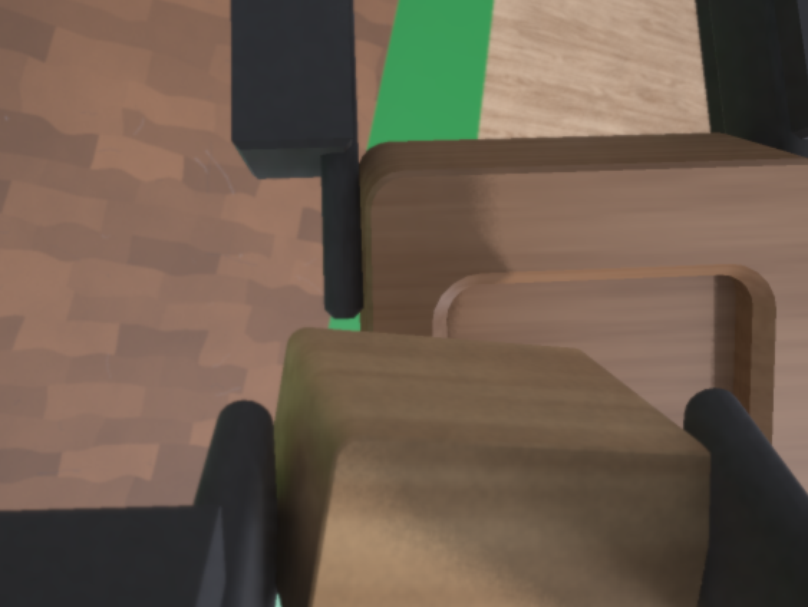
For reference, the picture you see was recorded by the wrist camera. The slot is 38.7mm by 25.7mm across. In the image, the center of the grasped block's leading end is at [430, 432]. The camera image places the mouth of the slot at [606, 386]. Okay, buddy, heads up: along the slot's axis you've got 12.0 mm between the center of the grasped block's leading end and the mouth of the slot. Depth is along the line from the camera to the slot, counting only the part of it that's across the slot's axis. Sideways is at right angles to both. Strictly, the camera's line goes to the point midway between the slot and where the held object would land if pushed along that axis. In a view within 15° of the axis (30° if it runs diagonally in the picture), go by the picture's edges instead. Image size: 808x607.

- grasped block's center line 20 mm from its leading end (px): [500, 538]
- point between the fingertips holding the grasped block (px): [477, 482]
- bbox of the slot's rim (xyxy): [448, 278, 761, 494]
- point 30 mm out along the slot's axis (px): [714, 527]
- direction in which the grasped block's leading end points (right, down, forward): [-0.25, -0.10, 0.96]
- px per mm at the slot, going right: 8.1
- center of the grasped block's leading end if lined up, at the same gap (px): [641, 432]
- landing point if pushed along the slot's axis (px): [418, 385]
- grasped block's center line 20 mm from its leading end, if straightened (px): [459, 544]
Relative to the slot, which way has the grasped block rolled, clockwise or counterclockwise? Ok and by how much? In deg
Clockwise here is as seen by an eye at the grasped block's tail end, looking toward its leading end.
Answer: clockwise, 11 degrees
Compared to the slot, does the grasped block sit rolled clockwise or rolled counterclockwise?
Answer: clockwise
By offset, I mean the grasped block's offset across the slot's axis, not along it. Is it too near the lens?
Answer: Yes
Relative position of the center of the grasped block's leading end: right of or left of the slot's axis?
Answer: left
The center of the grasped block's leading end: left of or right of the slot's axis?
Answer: left
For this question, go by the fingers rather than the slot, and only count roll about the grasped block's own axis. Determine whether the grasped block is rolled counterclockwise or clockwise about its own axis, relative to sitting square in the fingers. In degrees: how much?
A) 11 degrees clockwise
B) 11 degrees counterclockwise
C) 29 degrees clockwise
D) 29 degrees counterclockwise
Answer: A
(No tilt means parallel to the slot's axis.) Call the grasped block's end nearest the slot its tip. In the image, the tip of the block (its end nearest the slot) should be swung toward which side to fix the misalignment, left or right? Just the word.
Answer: right
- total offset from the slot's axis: 23 mm
